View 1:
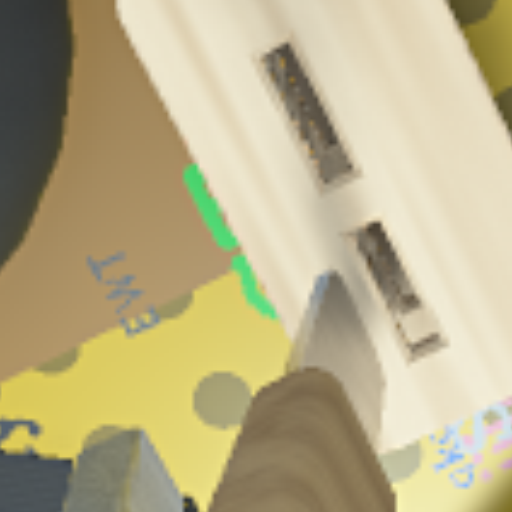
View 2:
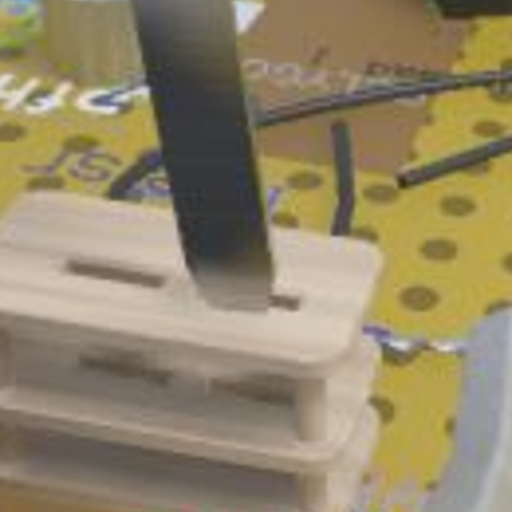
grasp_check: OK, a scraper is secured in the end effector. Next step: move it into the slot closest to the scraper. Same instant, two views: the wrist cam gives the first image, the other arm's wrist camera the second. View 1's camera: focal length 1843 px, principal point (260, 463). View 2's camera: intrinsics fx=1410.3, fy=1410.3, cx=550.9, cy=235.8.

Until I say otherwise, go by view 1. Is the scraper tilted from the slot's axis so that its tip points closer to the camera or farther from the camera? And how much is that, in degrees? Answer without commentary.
Farther, 5.7°

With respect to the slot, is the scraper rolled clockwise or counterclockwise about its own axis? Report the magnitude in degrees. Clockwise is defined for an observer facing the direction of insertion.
Clockwise, 0.8°

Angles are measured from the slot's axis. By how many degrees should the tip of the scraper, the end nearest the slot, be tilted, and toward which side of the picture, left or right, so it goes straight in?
2.7° to the left

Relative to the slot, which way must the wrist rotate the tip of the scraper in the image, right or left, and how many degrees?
Left, 2.7 degrees

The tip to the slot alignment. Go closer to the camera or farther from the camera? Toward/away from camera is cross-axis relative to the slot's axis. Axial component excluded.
Closer
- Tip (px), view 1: (355, 314)
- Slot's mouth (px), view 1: (395, 288)
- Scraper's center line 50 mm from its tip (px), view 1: (330, 428)
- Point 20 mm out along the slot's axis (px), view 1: (402, 342)
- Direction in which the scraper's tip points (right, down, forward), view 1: [0.09, -0.27, 0.96]
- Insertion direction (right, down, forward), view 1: [0.03, -0.36, 0.93]
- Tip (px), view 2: (239, 309)
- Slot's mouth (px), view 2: (248, 292)
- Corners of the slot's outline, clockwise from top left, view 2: (203, 277), (301, 293), (294, 307), (195, 291)
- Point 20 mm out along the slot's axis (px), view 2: (243, 180)
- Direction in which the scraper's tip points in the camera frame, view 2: [0.03, 0.83, 0.56]
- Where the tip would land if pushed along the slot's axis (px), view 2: (239, 313)
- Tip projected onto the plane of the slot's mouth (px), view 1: (355, 312)

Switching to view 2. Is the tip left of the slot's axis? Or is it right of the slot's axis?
Left

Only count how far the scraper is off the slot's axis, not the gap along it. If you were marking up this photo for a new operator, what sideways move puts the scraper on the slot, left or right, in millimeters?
Right, 1.4 mm
